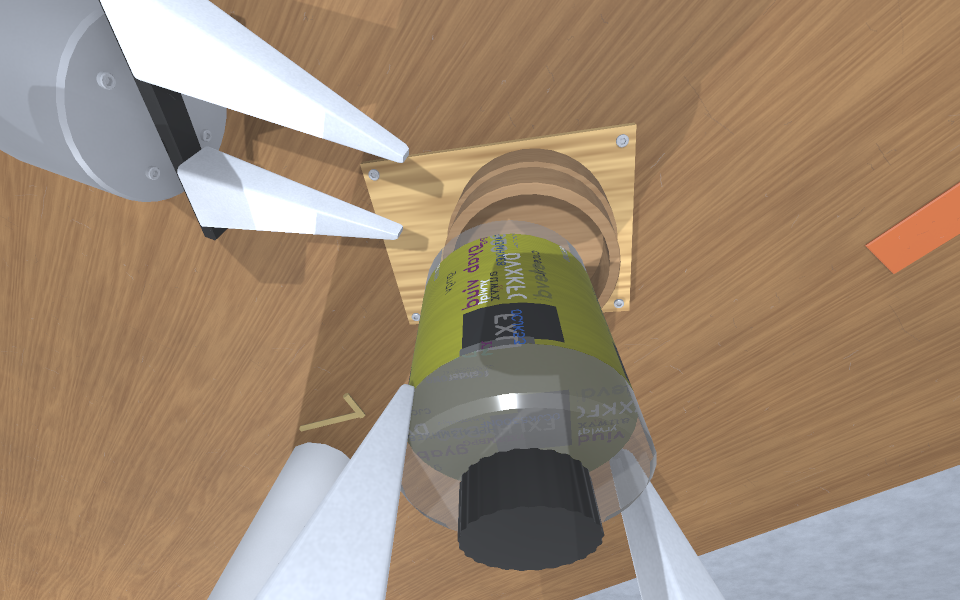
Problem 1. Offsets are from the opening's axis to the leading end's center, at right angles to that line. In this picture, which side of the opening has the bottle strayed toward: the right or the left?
It has strayed toward the left.
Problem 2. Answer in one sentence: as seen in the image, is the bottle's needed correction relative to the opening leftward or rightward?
Its needed correction is rightward.
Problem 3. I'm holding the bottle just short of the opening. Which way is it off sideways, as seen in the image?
Left.
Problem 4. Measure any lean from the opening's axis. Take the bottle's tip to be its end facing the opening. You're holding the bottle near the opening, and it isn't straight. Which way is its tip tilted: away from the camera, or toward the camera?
toward
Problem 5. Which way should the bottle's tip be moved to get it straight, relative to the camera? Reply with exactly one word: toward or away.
away
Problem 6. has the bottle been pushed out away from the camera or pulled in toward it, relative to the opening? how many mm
pushed out away from the camera, 3 mm
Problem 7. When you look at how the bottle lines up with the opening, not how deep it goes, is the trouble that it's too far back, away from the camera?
Yes
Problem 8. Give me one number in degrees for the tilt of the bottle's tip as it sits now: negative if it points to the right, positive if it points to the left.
+7°
